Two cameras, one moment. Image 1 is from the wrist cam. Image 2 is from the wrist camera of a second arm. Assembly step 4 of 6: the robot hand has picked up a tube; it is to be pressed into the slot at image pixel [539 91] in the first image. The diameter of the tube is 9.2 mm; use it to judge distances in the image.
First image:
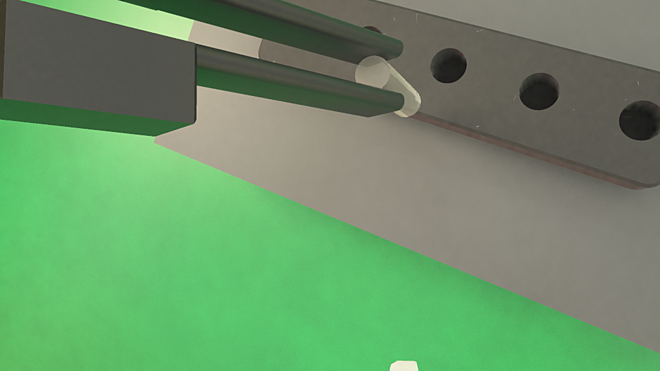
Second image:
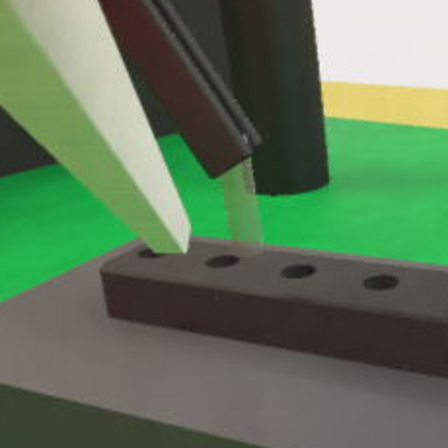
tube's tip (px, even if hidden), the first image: [406, 103]
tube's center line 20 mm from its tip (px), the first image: [388, 87]
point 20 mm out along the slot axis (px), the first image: [541, 75]
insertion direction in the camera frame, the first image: [0.35, 0.04, 0.94]
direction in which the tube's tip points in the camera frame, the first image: [0.39, 0.07, 0.92]
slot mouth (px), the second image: [381, 282]
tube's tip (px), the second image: [248, 252]
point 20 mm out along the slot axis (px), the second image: [377, 219]
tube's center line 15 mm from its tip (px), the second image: [241, 204]
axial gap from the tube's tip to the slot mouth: 12 mm
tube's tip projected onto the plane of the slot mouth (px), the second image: [253, 289]
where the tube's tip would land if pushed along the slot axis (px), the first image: [414, 110]
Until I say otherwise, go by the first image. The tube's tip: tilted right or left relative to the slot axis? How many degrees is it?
3 deg right
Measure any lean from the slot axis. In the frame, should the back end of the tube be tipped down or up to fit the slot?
down
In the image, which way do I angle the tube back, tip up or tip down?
Tip up
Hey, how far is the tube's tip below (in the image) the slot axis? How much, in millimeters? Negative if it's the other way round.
3
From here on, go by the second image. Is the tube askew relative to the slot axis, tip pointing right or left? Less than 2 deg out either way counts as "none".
right
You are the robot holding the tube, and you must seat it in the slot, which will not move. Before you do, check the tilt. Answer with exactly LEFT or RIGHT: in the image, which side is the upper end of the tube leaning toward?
LEFT
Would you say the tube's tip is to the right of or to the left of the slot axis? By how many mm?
38 mm left
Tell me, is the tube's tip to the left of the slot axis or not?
yes
